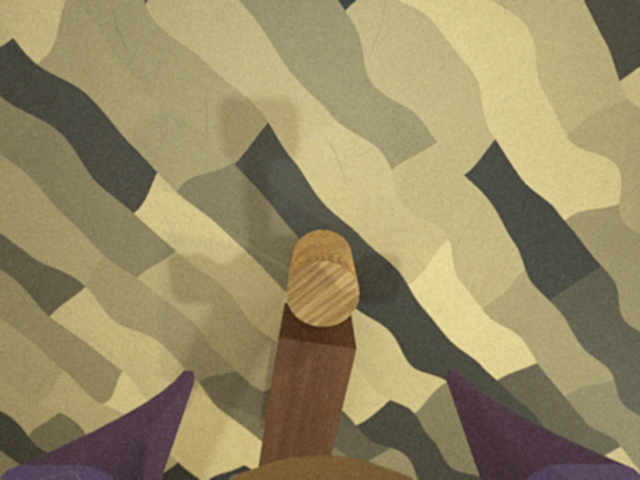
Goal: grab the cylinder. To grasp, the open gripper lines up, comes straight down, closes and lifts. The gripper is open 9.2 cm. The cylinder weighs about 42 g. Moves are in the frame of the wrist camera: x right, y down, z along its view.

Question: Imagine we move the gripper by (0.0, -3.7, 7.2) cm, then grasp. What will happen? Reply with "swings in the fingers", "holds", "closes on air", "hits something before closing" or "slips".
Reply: slips

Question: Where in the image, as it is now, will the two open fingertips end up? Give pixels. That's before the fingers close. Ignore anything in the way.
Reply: (236, 262) and (402, 262)

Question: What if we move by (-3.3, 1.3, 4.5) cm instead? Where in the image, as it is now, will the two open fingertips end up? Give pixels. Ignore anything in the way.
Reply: (156, 369) and (347, 368)

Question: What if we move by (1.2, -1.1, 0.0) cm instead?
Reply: (228, 345) and (480, 344)
